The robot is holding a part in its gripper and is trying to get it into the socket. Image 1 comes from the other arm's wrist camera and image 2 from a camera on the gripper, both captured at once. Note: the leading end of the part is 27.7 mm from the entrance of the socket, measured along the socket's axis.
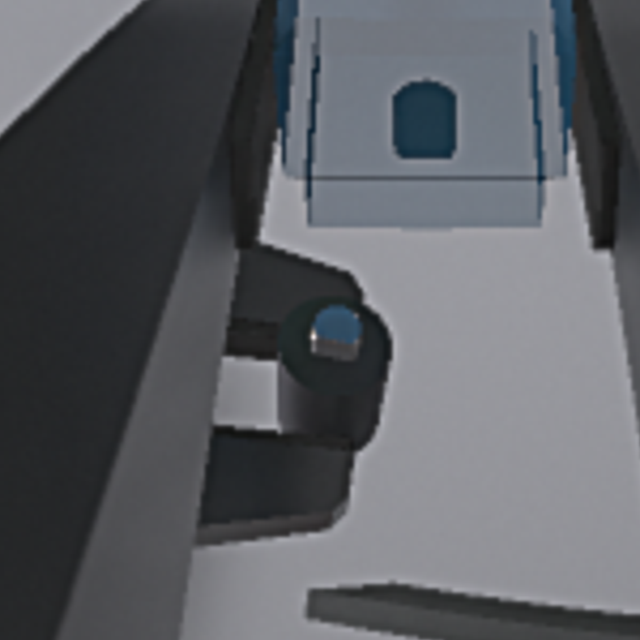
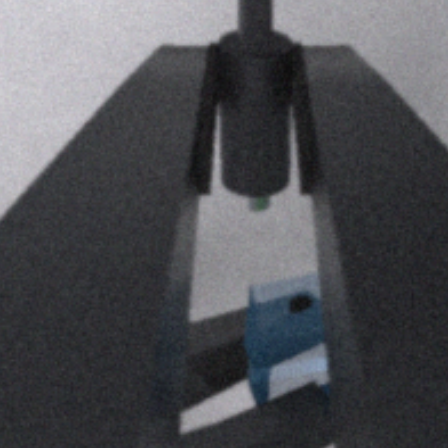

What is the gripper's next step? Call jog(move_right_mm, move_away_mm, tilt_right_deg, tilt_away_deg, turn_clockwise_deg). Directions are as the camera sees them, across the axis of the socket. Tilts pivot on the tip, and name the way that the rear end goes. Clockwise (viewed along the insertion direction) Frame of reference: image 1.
jog(8.7, -0.1, 4, -15, 10)
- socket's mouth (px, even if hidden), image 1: [424, 143]
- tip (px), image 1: [337, 327]
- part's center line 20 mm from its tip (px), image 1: [330, 389]
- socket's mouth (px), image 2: [298, 304]
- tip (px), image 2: [255, 204]
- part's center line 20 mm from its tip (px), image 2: [255, 97]
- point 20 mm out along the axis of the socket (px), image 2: [270, 216]
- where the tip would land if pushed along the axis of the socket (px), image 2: [296, 332]
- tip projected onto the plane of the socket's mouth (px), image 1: [325, 145]
